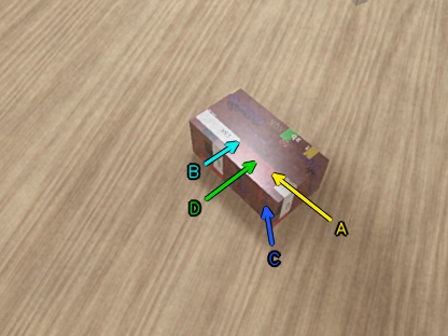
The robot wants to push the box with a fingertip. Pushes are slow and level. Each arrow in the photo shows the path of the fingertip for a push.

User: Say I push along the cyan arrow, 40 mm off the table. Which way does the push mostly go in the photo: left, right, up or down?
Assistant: right

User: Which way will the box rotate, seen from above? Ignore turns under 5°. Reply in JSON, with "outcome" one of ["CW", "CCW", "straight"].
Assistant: {"outcome": "CW"}
